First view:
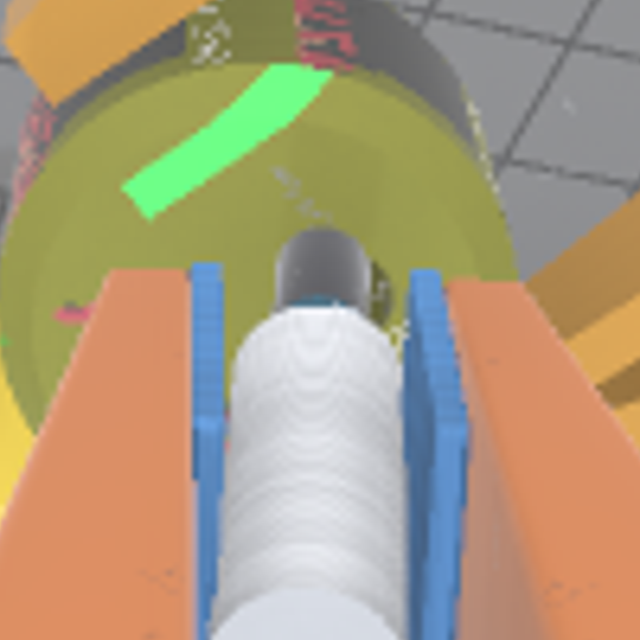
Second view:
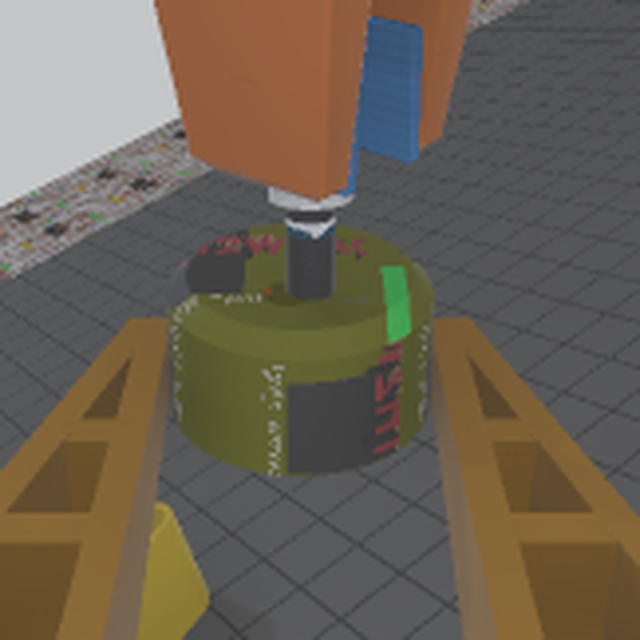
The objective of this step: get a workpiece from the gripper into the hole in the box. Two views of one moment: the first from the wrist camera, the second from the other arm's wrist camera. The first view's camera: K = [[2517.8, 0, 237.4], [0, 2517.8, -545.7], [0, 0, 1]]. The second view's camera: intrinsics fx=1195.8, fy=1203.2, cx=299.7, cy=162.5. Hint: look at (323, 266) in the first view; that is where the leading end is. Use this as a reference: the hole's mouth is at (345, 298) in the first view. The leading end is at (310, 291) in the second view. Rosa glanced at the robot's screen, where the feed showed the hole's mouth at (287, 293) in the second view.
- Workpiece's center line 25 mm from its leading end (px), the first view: (310, 573)
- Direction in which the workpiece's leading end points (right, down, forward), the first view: [0.06, -0.24, 0.97]
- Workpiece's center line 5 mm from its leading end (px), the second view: (310, 246)
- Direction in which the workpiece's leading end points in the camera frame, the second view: [0.01, 0.96, 0.29]
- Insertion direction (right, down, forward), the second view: [0.00, 0.92, 0.38]
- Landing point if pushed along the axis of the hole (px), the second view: (310, 294)
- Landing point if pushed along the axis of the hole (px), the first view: (322, 263)

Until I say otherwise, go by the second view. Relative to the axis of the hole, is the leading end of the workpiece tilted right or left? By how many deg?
0°

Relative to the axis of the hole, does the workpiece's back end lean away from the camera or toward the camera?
Away

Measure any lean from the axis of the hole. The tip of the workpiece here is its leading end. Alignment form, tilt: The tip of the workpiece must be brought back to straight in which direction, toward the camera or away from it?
The tip must be brought back 6° away from the camera.

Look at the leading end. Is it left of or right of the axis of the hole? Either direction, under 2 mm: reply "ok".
Right

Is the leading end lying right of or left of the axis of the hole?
Right

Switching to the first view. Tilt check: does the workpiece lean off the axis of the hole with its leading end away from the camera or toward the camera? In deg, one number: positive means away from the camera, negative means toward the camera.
-3

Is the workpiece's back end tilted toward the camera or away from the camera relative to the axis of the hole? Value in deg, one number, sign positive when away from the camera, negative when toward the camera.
3
